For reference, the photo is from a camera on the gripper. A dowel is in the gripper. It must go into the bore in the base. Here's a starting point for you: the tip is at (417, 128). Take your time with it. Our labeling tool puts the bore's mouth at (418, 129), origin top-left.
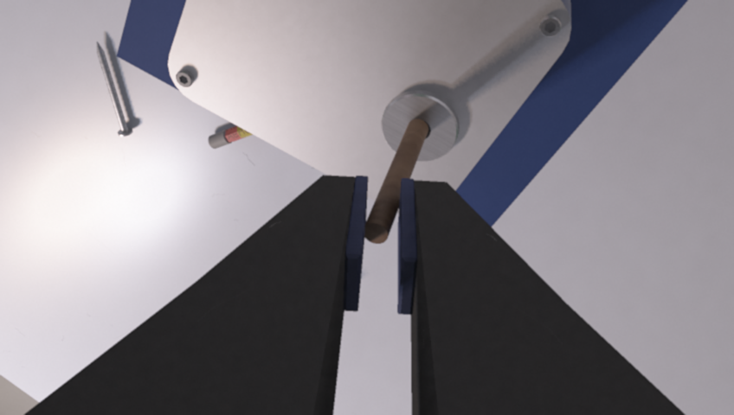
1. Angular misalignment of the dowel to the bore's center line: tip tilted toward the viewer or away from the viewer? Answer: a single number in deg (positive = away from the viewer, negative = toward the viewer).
-0.5

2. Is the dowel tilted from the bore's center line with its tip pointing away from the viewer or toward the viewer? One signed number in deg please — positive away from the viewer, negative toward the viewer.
-0.5

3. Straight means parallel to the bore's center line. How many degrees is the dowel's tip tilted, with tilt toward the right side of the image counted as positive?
2.0°

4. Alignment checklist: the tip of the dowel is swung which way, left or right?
right
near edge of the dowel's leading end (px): (420, 119)
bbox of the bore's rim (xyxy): [407, 119, 430, 140]
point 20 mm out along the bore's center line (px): (403, 177)
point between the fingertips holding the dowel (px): (383, 201)

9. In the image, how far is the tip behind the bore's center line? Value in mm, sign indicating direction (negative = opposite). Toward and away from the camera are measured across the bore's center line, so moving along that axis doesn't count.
-0.5

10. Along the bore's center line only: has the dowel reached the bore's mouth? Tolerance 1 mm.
yes
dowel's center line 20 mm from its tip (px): (398, 175)
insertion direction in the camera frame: [0.22, -0.59, 0.78]
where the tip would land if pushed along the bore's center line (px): (418, 127)
